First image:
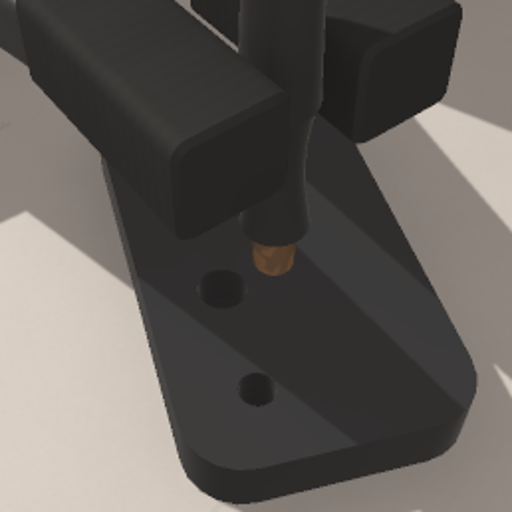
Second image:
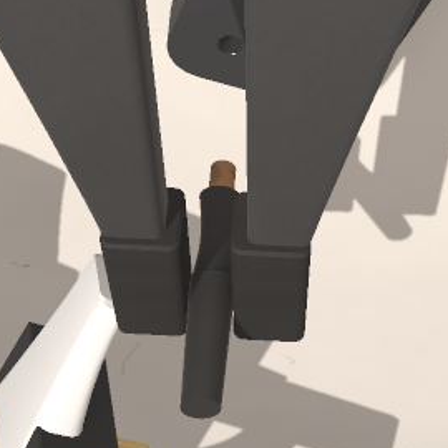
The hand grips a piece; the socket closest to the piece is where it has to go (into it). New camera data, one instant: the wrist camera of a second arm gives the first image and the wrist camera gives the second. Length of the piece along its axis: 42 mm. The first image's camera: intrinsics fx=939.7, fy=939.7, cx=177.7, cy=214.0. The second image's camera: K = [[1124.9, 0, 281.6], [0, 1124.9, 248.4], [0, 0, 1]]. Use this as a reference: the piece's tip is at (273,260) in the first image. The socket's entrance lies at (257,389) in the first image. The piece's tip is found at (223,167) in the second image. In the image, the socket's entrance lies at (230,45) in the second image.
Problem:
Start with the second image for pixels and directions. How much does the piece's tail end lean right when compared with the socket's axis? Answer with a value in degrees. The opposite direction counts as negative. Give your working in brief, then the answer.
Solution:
Leading end at (223,167)
30 mm back along its center line: (207,334)
If it were straight, that would be at (213,335)
The difference has a component of 5.5 px left
At about 7.02 px/mm, that's 5.5 / 7.02 = 0.8 mm
Its tail end leans asin(0.8 / 30) = 2° that way, so its leading end points right
=> -2

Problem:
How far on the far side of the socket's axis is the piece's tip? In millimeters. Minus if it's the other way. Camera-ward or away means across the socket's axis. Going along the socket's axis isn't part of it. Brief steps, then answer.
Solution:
The second image: leading end at (223,167), socket at (230,45)
The first image: leading end at (273,260), socket at (257,389)
Let g be the gap along the axis, d the offset away from the second image's camera, and s the offset to the right in the second image
s ≈ 0.1 mm
In the second image it looks 19.0 mm out along the axis: 0.73 g + 0.68 d = 19.0
In the first image it looks 12.5 mm out along the axis: 0.53 g - 0.68 d + 0.51 s = 12.5
Solving: g = 25.0 mm, d = 1.1 mm
=> 1.1

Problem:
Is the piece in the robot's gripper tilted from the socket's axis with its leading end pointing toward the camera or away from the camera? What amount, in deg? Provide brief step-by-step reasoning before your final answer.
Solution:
Leading end at (223,167)
30 mm back along its center line: (207,334)
If it were straight, that would be at (213,335)
The difference has a component of 0.6 px toward the camera
At about 3.31 px/mm, that's 0.6 / 3.31 = 0.2 mm
Its tail end leans asin(0.2 / 30) = 0° that way
=> 0°
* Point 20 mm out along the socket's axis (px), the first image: (264,284)
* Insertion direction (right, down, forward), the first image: [0.03, 0.67, 0.74]
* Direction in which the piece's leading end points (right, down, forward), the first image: [0.05, 0.67, 0.74]
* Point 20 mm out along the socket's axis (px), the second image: (224,138)
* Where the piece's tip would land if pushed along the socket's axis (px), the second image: (230,49)
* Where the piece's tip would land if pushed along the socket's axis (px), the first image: (263,395)
